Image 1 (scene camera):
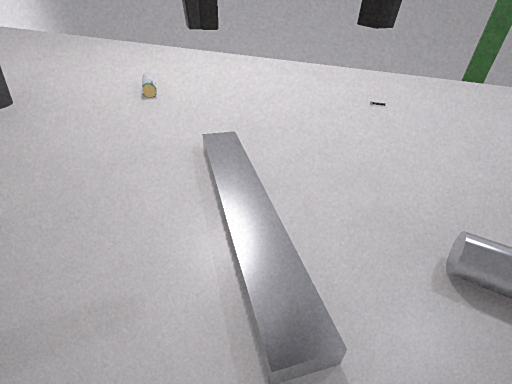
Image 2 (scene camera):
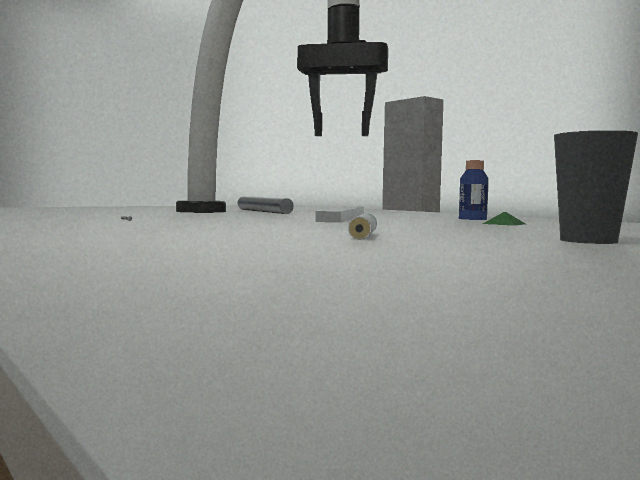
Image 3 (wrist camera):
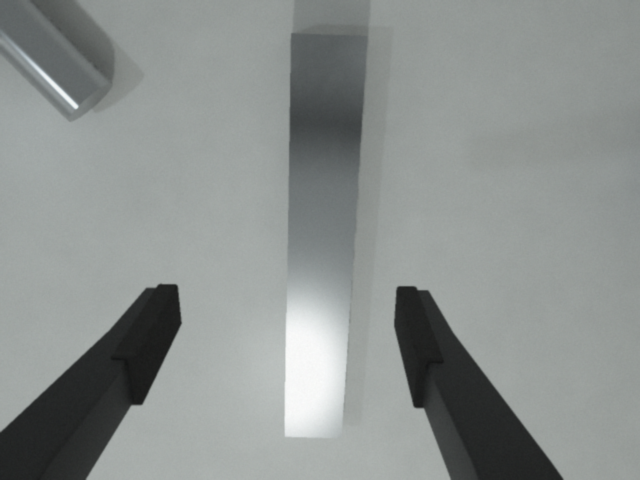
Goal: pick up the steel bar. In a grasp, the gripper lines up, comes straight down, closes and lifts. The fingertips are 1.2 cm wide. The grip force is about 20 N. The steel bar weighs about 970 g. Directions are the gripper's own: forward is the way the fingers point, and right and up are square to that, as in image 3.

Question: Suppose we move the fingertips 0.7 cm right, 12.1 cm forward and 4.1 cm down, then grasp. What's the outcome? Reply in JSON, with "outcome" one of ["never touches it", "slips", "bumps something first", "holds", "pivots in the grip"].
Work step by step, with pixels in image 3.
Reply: Open fingertips: (255, 263) and (375, 264)
Their height above the table: 1.0 cm
Way in: clear.
The fingers overlap it by 0.5 cm from their tips.
Width at the pads: 3.5 cm
Once gripped, the pads press on it head-on.
Weight: about 970 g
Center of mass: (320, 261), 0.1 cm horizontally from the middle of where it's gripped
The pads can hold that.
Answer: {"outcome": "holds"}

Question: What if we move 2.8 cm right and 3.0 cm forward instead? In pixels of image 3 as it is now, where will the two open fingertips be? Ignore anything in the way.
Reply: (279, 265) and (462, 266)

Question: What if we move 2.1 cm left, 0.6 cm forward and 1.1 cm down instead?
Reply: (123, 324) and (326, 326)

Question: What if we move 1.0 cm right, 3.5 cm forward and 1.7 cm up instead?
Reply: (228, 215) and (412, 216)

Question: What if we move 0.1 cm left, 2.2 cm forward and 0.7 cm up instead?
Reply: (191, 254) and (384, 256)
